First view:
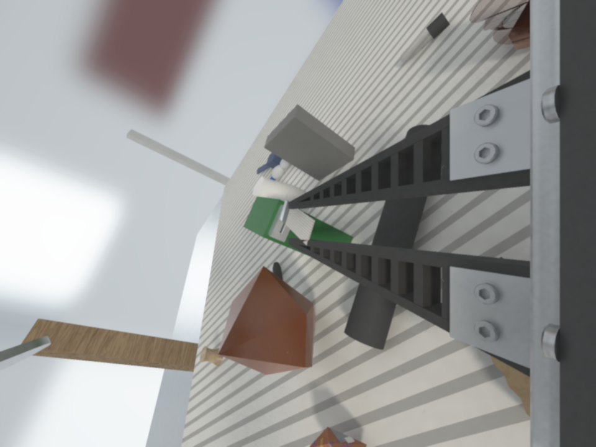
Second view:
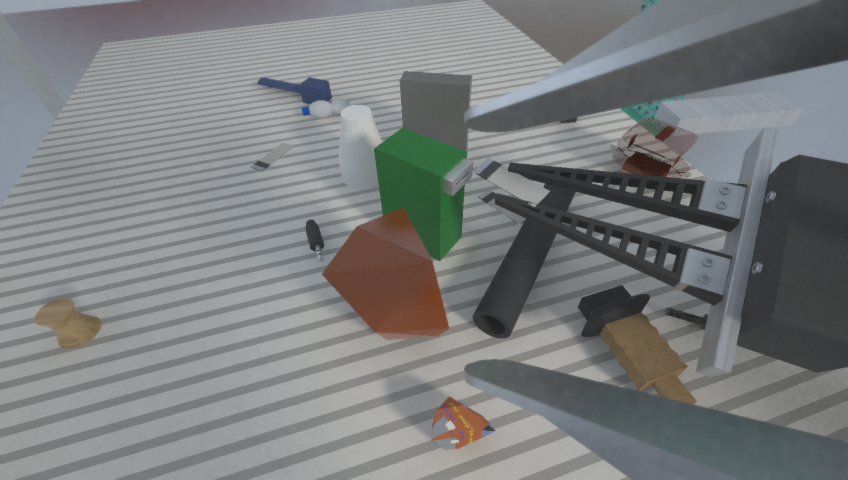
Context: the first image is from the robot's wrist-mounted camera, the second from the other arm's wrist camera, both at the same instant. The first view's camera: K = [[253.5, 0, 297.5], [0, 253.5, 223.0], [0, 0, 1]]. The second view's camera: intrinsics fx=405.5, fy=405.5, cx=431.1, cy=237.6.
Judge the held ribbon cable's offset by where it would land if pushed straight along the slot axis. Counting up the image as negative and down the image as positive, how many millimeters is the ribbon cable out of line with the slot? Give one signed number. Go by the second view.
-11 mm
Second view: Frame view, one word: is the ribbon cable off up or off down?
up
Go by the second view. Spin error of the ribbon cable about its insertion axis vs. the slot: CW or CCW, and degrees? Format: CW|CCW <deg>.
CCW 14
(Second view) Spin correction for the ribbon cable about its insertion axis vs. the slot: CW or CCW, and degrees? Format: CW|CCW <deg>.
CW 14
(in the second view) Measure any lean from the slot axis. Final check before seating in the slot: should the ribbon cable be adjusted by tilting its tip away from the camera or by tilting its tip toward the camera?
It should be adjusted by tilting its tip 9° toward the camera.
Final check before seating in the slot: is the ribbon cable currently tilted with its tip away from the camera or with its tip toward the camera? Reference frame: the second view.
It is tilted with its tip 9° away from the camera.
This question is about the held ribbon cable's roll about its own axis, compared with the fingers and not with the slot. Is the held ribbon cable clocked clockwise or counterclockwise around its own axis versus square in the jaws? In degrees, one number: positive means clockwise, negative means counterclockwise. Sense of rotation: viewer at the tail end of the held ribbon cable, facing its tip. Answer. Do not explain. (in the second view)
+10
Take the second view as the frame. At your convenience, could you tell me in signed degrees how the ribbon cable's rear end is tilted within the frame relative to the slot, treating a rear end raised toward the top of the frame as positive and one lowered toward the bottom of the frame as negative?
-7°
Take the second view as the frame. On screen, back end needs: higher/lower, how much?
Higher, 7°
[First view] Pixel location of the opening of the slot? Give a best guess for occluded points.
(284, 223)
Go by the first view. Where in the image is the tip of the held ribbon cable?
(283, 209)
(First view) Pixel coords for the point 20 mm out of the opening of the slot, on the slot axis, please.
(298, 228)
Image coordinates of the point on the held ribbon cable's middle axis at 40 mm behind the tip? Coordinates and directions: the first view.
(308, 231)
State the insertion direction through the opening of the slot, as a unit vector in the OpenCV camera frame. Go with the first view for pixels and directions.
[-0.46, -0.13, 0.88]
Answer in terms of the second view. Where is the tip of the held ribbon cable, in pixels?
(481, 164)
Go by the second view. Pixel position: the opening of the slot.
(462, 178)
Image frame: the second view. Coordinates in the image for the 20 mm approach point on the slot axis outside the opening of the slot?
(493, 191)
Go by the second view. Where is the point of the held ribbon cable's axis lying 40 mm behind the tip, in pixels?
(538, 197)
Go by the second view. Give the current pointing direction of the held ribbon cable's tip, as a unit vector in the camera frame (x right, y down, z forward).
[-0.69, -0.51, 0.51]
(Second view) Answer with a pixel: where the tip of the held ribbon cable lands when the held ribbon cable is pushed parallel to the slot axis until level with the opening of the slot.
(470, 160)
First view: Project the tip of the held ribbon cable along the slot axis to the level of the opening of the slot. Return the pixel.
(279, 208)
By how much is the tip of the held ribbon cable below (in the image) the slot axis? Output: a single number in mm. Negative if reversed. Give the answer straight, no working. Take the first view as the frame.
-9
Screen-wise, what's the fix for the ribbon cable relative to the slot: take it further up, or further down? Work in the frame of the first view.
Take it further down on the screen.
